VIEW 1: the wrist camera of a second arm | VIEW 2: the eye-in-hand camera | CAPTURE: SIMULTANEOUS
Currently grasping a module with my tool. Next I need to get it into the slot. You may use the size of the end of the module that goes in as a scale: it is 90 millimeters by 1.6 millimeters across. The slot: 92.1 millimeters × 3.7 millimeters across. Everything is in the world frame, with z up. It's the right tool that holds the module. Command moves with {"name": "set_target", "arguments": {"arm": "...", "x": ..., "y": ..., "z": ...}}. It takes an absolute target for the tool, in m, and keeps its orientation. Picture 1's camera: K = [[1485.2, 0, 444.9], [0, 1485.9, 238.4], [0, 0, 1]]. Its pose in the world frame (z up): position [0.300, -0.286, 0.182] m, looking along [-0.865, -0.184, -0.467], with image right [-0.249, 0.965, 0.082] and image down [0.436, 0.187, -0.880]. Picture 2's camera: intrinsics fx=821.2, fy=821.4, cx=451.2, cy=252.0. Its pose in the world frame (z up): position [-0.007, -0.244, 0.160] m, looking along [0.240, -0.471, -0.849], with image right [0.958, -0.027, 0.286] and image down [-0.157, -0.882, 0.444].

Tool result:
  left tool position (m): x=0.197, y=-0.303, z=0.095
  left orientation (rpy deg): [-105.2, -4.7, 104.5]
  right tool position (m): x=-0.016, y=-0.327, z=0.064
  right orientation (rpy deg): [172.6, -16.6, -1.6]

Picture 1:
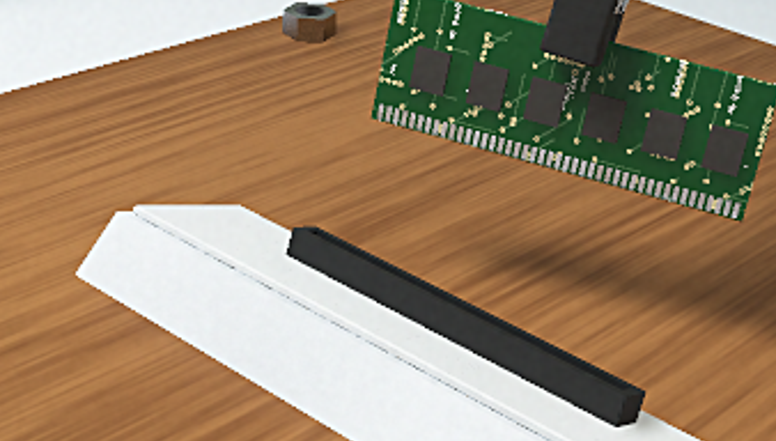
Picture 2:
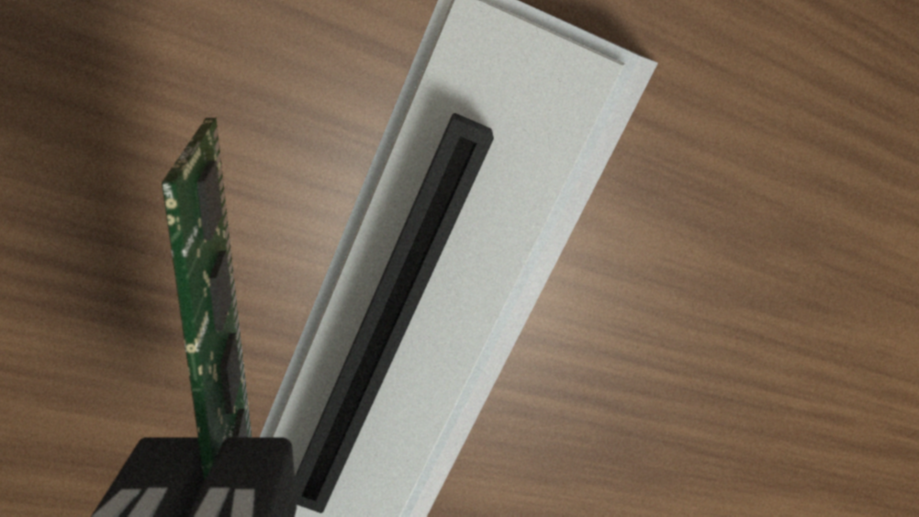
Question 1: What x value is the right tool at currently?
-0.016 m

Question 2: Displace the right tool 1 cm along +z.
{"name": "set_target", "arguments": {"arm": "right", "x": -0.016, "y": -0.327, "z": 0.074}}
